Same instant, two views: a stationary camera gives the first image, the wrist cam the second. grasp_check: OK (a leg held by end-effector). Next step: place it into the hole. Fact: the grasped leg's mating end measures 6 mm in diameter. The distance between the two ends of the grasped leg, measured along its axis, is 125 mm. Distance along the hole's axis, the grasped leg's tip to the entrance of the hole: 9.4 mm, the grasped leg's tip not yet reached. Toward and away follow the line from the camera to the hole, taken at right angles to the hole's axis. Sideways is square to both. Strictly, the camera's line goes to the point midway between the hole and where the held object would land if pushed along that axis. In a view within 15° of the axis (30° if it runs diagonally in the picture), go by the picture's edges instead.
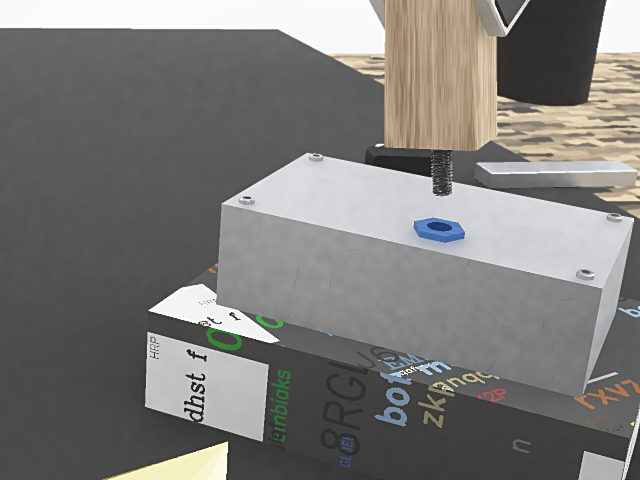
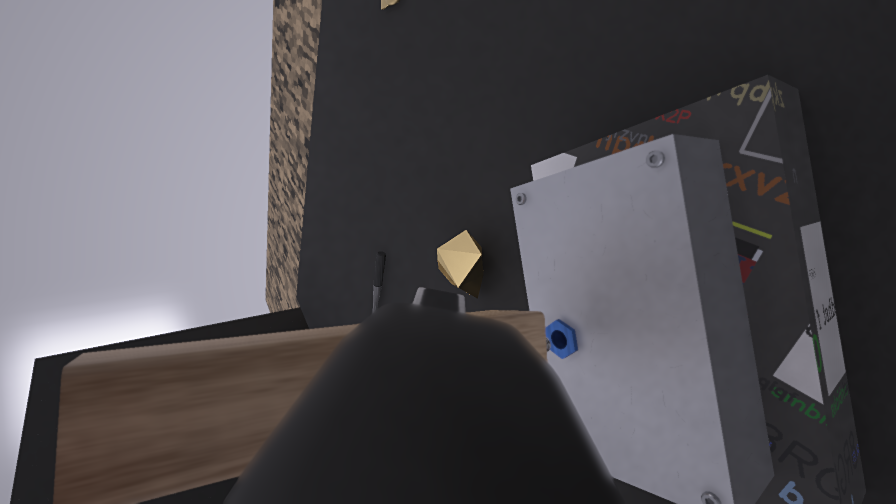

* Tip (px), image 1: (442, 194)
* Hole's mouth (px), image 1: (439, 226)
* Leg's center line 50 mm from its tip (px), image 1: (441, 14)
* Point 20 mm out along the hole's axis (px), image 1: (448, 159)
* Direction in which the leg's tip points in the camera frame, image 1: [0.03, 0.96, 0.26]
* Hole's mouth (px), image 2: (558, 339)
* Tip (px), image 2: (544, 344)
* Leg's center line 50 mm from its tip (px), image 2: (432, 363)
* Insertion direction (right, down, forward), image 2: [0.81, -0.12, 0.58]
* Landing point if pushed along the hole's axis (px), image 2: (560, 337)
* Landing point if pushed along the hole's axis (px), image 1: (437, 225)
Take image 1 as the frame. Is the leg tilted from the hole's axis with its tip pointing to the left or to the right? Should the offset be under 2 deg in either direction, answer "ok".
Right
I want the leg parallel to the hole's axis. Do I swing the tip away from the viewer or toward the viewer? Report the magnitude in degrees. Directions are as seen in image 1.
Away, 4.5 deg
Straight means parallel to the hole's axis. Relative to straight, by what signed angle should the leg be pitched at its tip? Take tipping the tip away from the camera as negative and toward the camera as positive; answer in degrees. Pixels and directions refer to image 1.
-4.5°
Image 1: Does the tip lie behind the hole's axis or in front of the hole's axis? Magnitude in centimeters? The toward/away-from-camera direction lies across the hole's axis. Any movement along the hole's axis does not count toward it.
Behind, 0.12 cm
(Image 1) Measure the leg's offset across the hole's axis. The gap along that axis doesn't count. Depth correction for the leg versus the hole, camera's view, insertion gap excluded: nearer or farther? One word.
nearer
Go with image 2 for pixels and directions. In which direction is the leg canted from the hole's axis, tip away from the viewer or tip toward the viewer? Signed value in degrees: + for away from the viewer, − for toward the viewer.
5.3
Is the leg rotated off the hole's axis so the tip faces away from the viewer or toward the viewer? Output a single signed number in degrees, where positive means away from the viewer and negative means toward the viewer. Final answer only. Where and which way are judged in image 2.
5.3
